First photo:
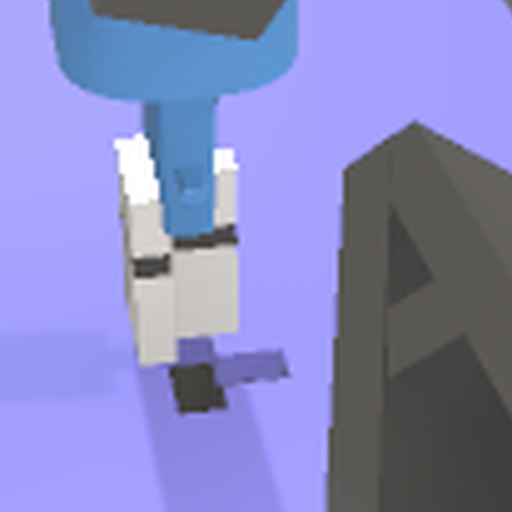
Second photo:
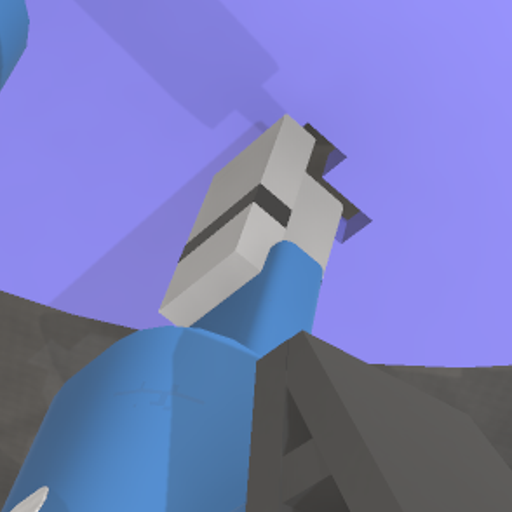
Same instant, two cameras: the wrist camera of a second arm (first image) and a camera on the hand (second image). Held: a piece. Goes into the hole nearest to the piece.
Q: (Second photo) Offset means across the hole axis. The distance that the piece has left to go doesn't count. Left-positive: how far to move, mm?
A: -2.3 mm
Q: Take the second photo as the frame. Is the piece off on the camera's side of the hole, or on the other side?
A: the camera's side
